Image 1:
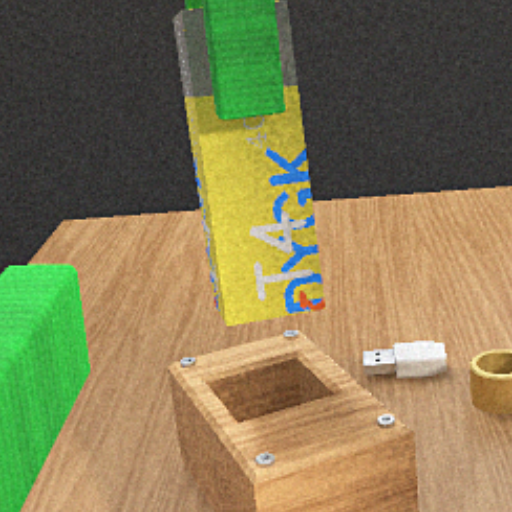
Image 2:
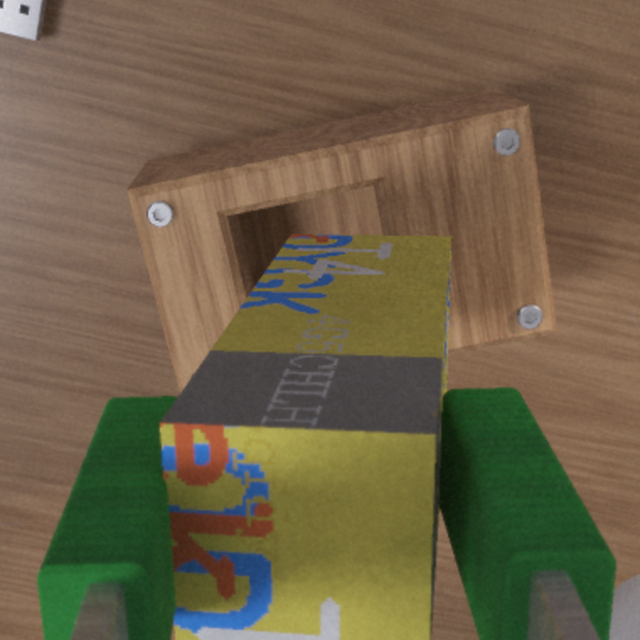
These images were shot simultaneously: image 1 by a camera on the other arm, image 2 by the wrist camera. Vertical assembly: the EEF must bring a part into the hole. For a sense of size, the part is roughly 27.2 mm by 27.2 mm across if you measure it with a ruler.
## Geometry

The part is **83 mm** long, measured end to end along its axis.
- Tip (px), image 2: (370, 312)
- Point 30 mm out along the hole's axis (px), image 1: (258, 292)

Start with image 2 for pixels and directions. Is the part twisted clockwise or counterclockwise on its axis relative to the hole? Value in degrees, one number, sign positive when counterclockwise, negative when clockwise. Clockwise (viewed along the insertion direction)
-10

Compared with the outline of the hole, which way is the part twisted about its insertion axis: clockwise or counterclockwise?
It's twisted clockwise.
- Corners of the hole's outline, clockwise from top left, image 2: (226, 217), (380, 185), (406, 332), (260, 361)
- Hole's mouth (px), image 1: (269, 384)
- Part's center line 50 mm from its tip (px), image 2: (336, 424)
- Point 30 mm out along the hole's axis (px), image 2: (324, 322)
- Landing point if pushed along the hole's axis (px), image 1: (278, 395)
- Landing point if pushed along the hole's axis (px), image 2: (359, 269)
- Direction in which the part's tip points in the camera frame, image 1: [0.11, 0.98, 0.18]
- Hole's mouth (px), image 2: (318, 276)
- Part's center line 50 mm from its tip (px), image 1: (244, 131)
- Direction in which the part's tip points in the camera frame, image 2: [0.15, -0.35, 0.92]
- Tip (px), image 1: (268, 307)

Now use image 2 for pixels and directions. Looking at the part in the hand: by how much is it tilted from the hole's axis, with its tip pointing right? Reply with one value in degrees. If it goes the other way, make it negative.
9

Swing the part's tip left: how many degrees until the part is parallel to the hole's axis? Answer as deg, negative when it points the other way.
9

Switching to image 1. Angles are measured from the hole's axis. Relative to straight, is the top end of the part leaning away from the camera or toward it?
It leans 10 degrees away from the camera.

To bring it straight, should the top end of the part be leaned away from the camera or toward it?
Lean it 10 degrees toward the camera.
